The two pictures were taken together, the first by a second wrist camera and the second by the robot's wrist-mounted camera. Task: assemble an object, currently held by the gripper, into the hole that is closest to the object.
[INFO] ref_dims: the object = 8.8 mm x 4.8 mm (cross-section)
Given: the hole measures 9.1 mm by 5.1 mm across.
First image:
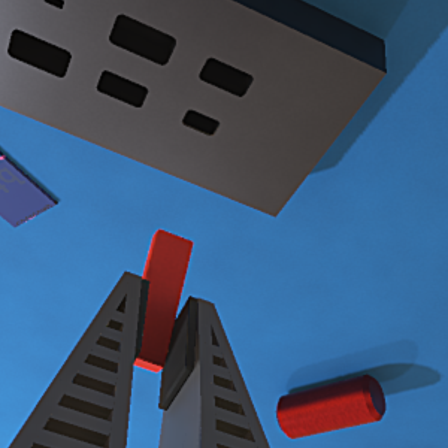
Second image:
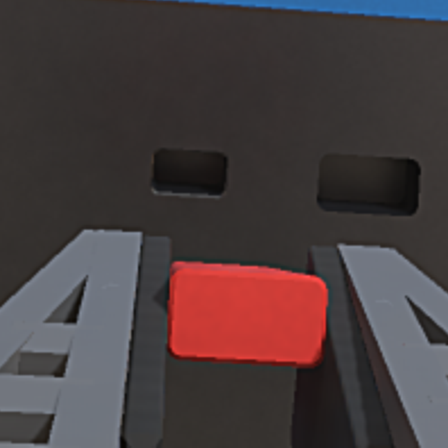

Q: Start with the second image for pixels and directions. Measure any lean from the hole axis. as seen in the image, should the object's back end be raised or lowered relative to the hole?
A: it should be lowered.

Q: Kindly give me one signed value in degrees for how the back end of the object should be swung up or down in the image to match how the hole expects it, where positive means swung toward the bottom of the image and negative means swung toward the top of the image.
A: +13°

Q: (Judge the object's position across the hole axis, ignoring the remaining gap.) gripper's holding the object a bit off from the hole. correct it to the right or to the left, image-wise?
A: to the left

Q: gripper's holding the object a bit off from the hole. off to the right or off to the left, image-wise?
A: to the right

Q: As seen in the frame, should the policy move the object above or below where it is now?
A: Above

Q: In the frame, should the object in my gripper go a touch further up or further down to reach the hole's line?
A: up

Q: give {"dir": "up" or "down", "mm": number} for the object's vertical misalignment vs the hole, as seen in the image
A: {"dir": "down", "mm": 2.2}
